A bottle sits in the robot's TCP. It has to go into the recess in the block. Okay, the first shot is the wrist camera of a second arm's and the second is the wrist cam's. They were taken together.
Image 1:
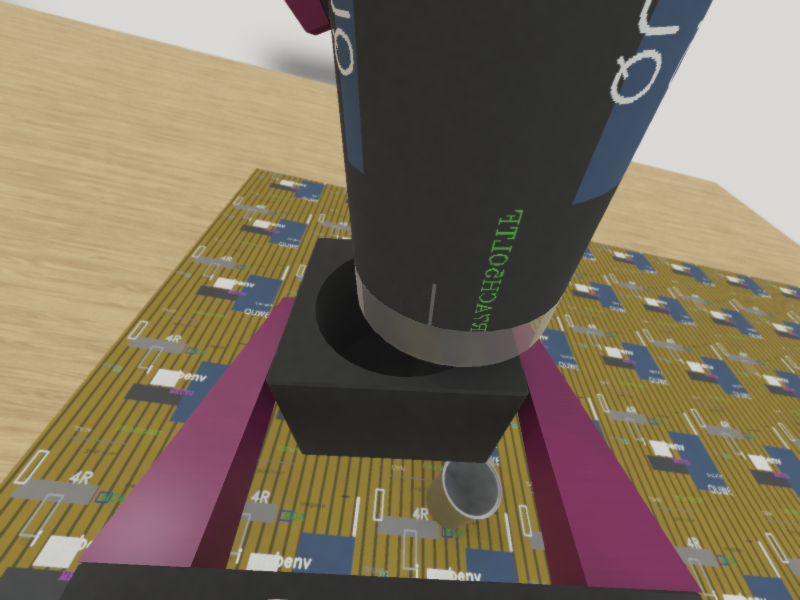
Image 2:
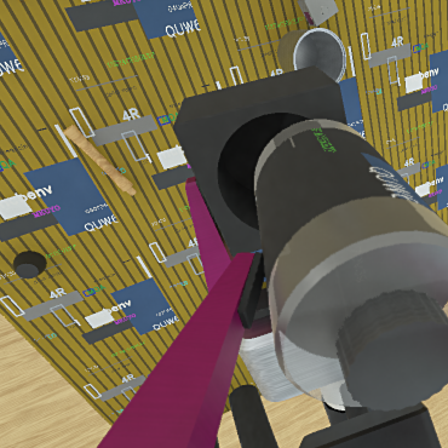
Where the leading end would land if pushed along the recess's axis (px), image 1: [447, 309]
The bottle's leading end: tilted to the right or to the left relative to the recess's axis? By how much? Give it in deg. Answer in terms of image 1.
Right, 1 deg
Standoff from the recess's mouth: 8 mm
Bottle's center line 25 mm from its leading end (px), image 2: [329, 204]
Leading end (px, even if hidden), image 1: [451, 291]
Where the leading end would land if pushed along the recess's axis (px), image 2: [315, 176]
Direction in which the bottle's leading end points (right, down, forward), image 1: [-0.02, 0.71, 0.71]
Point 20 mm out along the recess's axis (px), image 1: [407, 254]
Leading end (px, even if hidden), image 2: [318, 183]
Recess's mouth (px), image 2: [284, 178]
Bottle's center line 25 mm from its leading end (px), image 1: [462, 225]
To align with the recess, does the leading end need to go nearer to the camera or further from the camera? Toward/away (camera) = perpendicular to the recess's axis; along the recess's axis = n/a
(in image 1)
Further
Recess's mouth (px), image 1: [404, 300]
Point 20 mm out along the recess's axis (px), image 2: [289, 195]
